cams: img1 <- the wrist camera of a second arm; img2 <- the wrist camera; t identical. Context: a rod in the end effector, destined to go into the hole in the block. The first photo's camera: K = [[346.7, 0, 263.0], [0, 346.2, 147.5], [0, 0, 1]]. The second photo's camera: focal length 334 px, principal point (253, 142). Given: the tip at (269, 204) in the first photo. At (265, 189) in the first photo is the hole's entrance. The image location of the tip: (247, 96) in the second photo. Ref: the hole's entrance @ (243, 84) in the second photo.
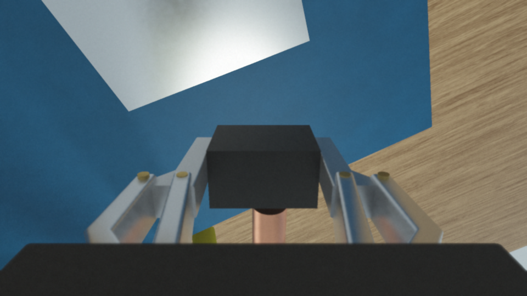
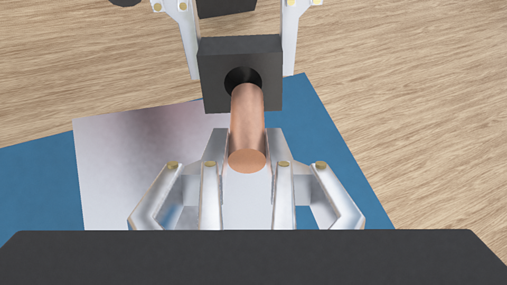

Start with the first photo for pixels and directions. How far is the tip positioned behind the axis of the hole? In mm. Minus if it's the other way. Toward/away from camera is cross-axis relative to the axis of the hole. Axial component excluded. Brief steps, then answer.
The first photo: tip at (269, 204), hole at (265, 189)
The second photo: tip at (247, 96), hole at (243, 84)
Let g be the gap along the axis, d the offset away from the first photo's camera, and s the offset to the right in the first photo
s ≈ 2.5 mm
In the first photo it looks 8.2 mm out along the axis: 0.89 g - 0.45 d = 8.2
In the second photo it looks 7.4 mm out along the axis: 0.48 g + 0.87 d - 0.07 s = 7.4
Solving: g = 10.6 mm, d = 2.8 mm
So: 2.8
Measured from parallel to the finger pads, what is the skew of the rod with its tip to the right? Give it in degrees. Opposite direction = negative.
0
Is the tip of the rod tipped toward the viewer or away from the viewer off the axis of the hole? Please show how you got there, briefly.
Tip at (269, 204)
20 mm back along its center line: (269, 231)
If it were straight, that would be at (269, 234)
The difference has a component of 2.5 px away from the viewer
At about 0.98 px/mm, that's 2.5 / 0.98 = 2.6 mm
Its rear end leans asin(2.6 / 20) = 7° that way, so its tip points toward the viewer
So: toward
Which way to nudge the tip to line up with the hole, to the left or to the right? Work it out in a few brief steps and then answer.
Tip at (269, 204), hole at (265, 189)
Gap along the axis ≈ 10.7 mm
Pushed straight in, it lands at (269, 187)
Its miss has a component of 4.5 px to the right
Scale that way ≈ 1.81 px/mm
Offset = 4.5 / 1.81 = 2.5 mm
So: left
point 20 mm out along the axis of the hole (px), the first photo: (265, 220)
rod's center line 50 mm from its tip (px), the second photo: (247, 155)
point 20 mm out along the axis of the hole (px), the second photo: (242, 100)
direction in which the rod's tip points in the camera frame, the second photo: [-0.01, -0.72, 0.70]
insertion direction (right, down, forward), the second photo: [-0.02, -0.62, 0.78]
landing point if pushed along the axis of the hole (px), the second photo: (247, 87)
